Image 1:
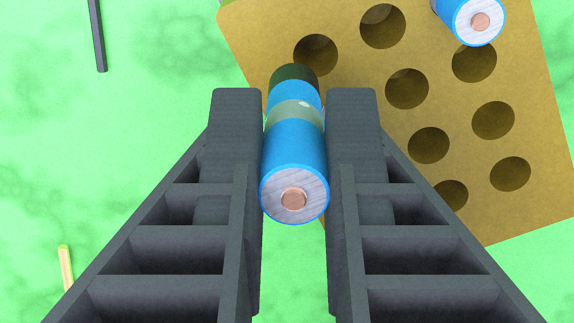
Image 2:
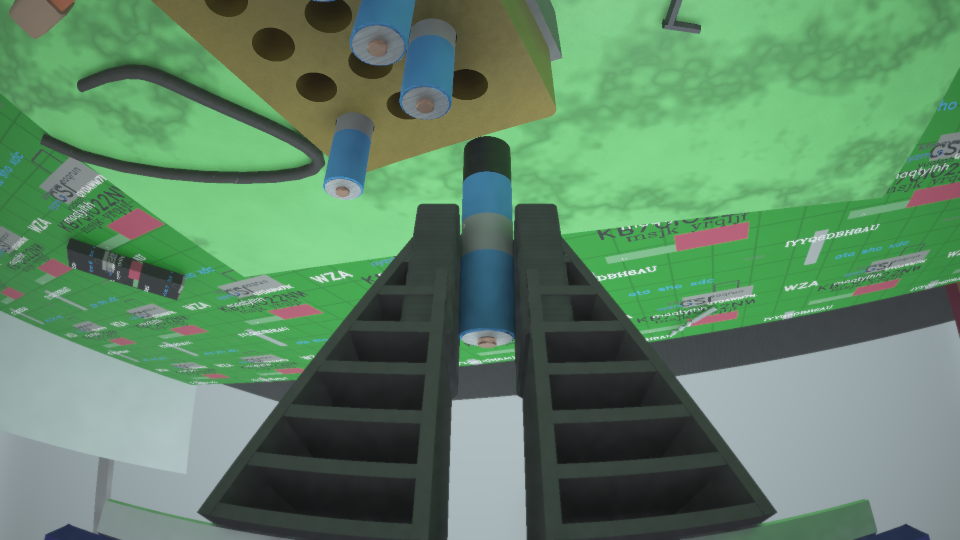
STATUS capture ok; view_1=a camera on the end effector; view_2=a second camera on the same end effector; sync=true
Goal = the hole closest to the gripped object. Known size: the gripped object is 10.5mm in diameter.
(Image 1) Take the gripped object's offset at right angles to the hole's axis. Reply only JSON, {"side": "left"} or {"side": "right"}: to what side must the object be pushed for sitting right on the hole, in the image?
{"side": "right"}
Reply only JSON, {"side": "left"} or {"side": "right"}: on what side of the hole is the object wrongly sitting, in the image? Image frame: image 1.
{"side": "left"}
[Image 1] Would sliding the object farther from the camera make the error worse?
No
